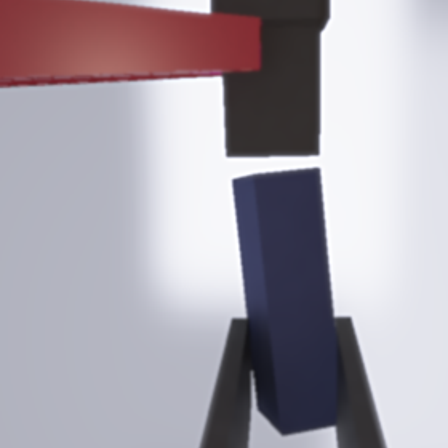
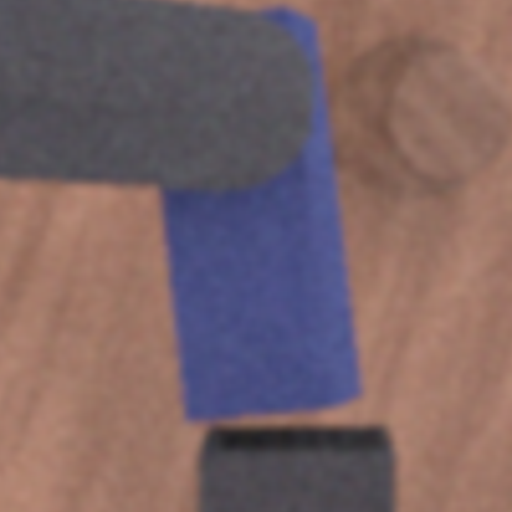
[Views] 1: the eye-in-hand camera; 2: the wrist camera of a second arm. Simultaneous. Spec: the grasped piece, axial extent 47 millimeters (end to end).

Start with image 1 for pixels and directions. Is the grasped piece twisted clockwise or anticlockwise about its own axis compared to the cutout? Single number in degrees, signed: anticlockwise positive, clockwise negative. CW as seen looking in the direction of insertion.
-17
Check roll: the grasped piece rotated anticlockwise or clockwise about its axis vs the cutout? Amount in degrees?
17 deg clockwise
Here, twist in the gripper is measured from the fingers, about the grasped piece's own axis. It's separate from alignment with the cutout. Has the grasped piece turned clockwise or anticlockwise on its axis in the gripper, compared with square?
clockwise
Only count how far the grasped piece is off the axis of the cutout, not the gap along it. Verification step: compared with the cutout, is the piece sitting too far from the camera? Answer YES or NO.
NO
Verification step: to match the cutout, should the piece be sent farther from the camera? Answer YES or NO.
YES
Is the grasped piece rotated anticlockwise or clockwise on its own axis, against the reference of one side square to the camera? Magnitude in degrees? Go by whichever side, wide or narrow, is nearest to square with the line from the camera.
15 deg clockwise
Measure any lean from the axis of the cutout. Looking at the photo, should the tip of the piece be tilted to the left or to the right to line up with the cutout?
To the right.
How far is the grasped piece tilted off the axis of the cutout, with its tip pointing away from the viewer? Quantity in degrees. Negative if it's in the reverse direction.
7
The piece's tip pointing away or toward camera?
away
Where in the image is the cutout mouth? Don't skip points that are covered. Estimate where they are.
(273, 153)
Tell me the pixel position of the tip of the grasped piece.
(273, 172)
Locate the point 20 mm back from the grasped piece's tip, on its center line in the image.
(284, 279)
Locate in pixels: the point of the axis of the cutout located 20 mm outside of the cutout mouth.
(275, 258)
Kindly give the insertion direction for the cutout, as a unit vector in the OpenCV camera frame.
[-0.02, -0.95, -0.31]
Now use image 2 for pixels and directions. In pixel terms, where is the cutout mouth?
(297, 437)
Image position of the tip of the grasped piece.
(275, 410)
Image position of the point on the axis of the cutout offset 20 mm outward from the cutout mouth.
(297, 270)
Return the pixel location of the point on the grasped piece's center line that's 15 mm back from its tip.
(261, 285)
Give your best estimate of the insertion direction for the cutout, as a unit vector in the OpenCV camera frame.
[0.00, 1.00, -0.04]
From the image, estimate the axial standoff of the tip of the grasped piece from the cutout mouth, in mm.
3.3
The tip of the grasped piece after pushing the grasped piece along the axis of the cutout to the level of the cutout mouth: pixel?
(275, 438)
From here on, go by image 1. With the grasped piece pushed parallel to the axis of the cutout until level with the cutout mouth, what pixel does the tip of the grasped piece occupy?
(272, 154)
